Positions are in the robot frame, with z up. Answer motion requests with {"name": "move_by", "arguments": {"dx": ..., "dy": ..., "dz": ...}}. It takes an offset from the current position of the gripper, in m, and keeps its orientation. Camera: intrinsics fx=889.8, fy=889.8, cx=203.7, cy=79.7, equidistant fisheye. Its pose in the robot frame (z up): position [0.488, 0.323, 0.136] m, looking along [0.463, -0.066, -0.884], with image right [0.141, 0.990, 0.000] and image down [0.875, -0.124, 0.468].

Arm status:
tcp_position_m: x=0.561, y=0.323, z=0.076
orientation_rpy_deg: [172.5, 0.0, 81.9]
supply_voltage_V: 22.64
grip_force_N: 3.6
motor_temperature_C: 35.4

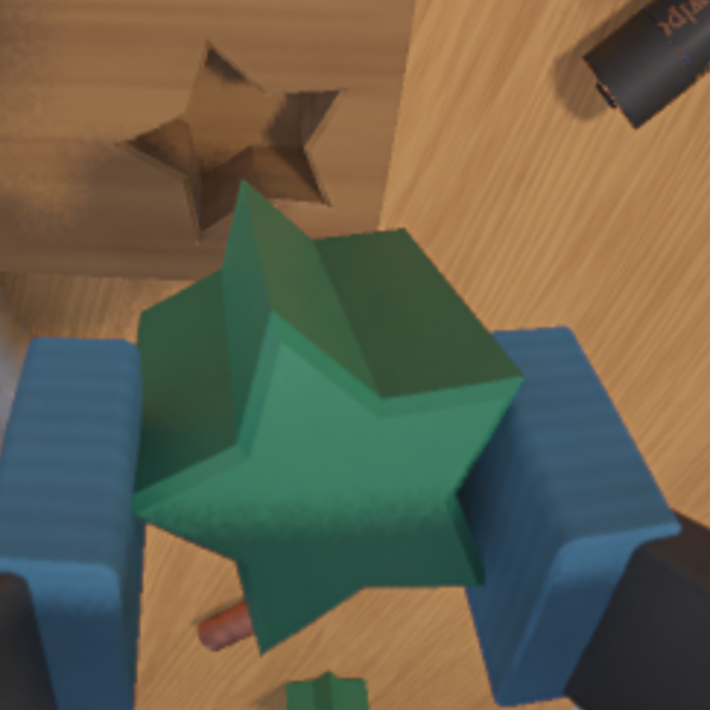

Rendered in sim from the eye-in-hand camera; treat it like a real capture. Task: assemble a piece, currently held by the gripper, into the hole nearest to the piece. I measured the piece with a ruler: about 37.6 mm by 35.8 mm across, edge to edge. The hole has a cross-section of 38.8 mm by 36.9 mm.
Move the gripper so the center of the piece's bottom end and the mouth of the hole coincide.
{"name": "move_by", "arguments": {"dx": -0.001, "dy": -0.005, "dz": -0.041}}
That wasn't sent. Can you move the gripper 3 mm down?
{"name": "move_by", "arguments": {"dx": 0.000, "dy": 0.000, "dz": -0.003}}
